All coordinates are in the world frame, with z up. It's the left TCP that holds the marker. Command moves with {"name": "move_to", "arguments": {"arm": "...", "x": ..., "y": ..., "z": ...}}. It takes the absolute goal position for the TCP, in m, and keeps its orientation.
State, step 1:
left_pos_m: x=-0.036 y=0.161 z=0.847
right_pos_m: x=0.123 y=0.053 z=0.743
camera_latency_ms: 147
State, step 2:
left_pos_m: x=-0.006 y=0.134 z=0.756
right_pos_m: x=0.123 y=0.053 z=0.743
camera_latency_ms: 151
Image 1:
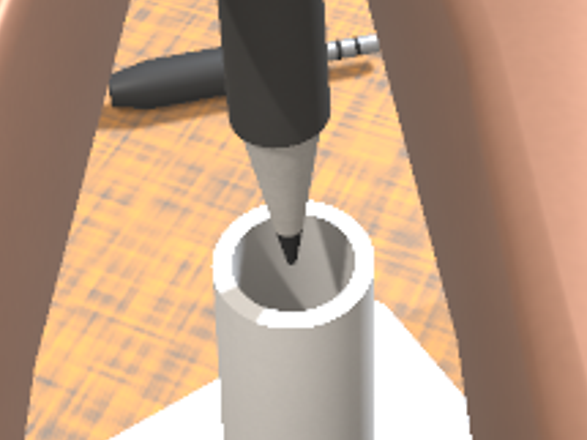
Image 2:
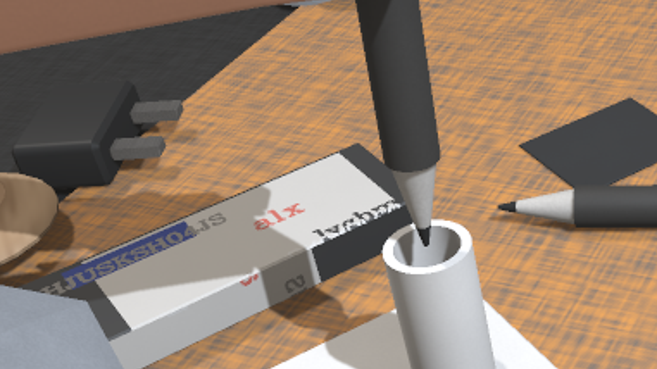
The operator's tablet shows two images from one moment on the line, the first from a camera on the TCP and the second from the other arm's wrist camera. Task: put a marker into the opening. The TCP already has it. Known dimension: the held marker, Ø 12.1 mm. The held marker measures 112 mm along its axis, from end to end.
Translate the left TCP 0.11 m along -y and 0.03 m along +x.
{"name": "move_to", "arguments": {"arm": "left", "x": 0.024, "y": 0.024, "z": 0.756}}
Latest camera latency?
151 ms
